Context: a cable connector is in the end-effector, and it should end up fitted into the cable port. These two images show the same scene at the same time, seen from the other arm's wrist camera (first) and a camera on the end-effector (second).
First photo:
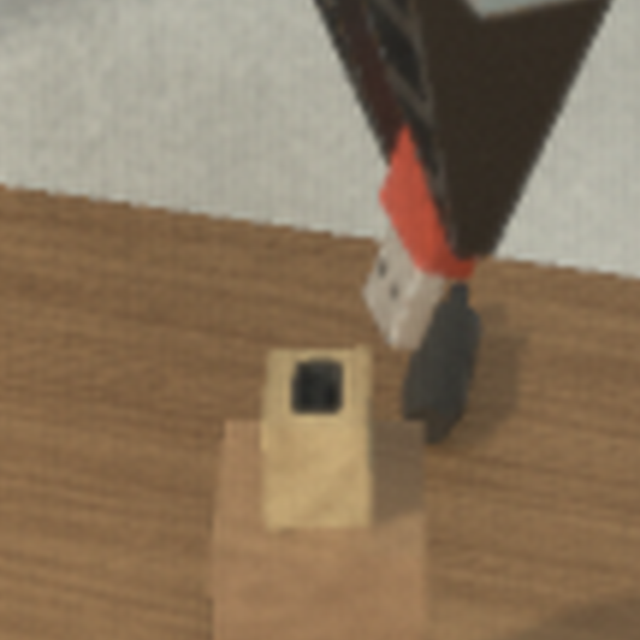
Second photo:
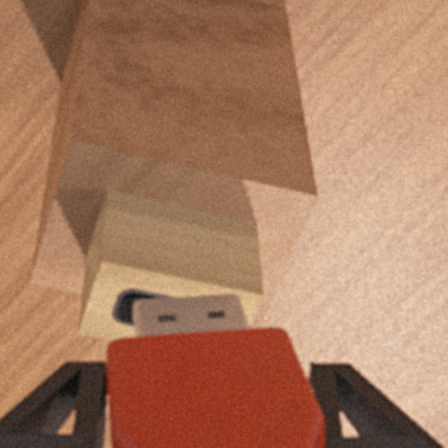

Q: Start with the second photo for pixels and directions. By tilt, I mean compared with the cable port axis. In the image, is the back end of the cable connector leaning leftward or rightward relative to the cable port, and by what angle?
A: Rightward, 5°
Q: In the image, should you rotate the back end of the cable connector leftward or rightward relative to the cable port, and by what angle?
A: Leftward, 5°
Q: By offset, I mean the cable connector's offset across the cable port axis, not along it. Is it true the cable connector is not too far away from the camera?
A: Yes
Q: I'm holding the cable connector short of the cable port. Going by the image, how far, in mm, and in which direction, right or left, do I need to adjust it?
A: 2.0 mm, left
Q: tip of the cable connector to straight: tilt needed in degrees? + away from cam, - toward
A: -19°
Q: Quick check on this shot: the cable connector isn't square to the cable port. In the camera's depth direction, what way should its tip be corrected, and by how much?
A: Toward the camera, 19°
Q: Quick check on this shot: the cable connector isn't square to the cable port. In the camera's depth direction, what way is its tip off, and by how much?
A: Away from the camera, 19°
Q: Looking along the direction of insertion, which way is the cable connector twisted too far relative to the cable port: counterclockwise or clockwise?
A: counterclockwise
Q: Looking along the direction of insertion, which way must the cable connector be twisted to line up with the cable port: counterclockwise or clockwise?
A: clockwise
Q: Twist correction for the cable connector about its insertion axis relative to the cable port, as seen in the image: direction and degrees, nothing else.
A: clockwise 17°
